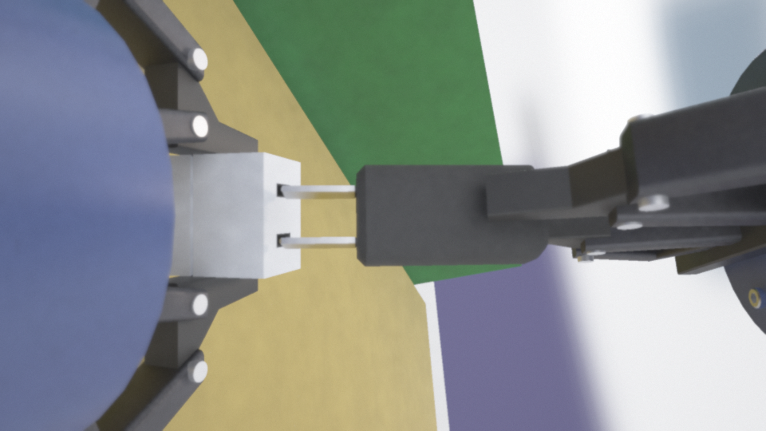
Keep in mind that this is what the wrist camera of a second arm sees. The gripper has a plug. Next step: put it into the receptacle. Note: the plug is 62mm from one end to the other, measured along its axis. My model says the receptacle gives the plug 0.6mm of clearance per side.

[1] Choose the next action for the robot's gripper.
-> Swing the plug's back end 17° nearer to the camera, pivoting on its leading end. Twist it 15° anticlockwise, as seen from its back end. Move the plug 1 mm toward the top of the picture and 7 mm further from the camera. Then guide it straight in.
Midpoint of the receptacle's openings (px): [283, 215]
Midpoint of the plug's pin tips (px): [282, 217]
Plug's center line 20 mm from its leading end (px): [365, 217]
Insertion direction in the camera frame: [-0.97, 0.00, 0.22]
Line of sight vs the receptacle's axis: 65°
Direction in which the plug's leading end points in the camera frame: [-1.00, 0.01, -0.07]
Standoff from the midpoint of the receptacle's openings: 3 mm
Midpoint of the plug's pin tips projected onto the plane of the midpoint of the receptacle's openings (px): [270, 217]
